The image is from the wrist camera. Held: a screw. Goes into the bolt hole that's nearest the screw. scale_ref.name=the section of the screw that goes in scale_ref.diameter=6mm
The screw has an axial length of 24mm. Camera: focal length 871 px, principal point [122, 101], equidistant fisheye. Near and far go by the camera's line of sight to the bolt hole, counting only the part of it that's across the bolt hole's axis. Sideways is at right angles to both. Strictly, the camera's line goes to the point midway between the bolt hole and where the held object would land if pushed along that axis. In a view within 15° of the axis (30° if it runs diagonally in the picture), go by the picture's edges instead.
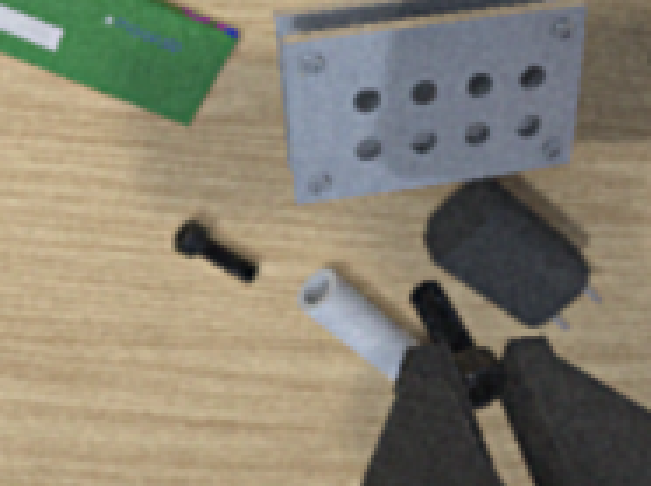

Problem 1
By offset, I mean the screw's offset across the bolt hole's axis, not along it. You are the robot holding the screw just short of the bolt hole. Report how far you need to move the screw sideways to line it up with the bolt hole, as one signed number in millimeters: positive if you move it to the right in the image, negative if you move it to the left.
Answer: +2.1 mm
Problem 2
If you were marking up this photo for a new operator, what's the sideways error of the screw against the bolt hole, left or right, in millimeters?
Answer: Left, 2.1 mm
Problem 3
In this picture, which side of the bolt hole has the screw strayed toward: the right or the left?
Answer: It has strayed toward the left.
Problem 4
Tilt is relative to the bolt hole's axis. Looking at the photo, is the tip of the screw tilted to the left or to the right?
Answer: To the left.
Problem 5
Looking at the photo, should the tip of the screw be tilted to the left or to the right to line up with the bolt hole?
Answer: To the right.
